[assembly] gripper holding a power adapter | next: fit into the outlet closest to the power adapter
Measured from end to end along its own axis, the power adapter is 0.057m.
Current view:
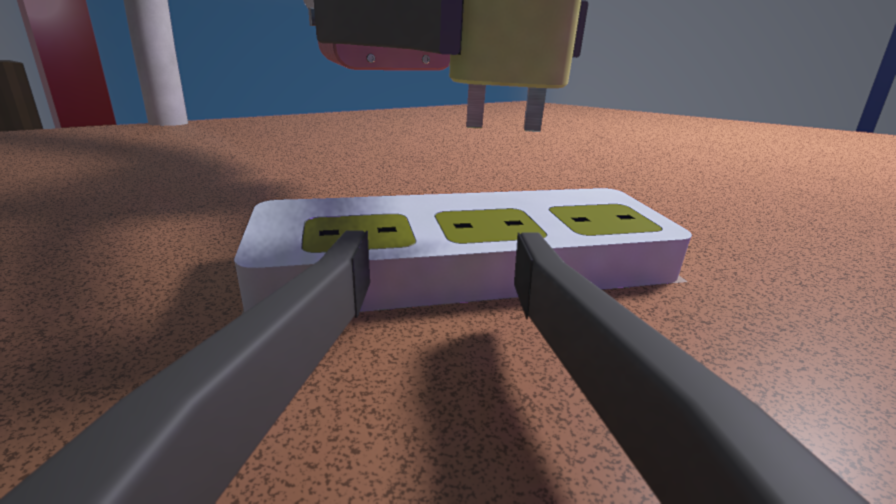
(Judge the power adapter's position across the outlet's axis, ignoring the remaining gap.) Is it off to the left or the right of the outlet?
right

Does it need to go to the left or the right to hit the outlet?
left

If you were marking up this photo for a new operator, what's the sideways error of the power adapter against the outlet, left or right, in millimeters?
Right, 2 mm

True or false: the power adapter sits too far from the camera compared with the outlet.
True

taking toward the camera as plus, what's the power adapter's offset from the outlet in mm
-4 mm
